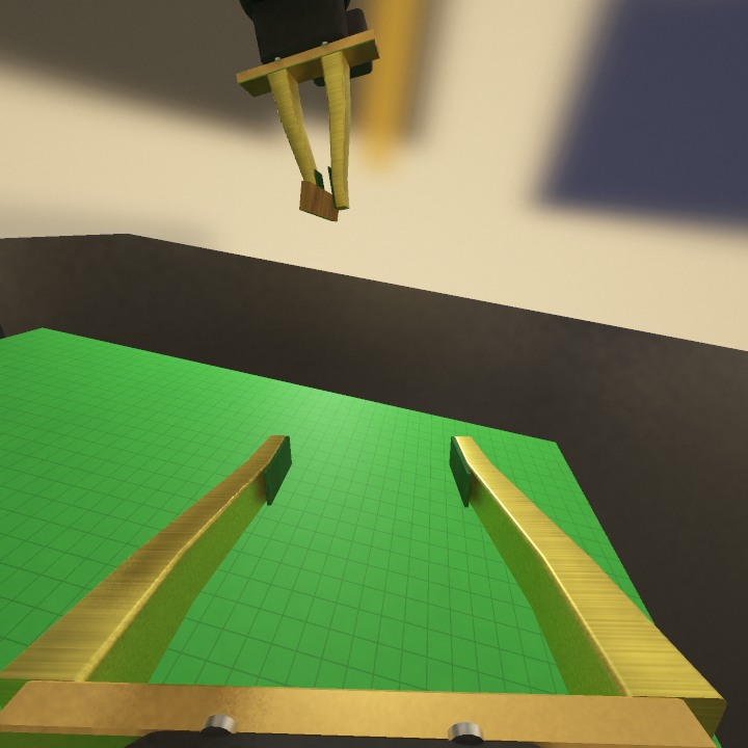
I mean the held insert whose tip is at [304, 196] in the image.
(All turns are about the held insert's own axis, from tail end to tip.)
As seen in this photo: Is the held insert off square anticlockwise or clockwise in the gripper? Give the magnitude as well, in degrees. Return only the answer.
clockwise, 19°

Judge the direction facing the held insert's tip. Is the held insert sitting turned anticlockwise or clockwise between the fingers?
clockwise

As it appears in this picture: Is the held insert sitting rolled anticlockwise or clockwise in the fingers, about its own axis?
clockwise
